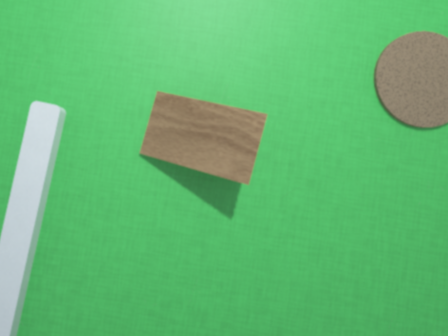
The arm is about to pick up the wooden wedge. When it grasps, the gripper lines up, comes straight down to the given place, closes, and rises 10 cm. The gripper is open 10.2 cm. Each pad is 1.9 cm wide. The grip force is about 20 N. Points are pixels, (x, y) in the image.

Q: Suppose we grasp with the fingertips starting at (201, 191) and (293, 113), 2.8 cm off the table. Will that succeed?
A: No
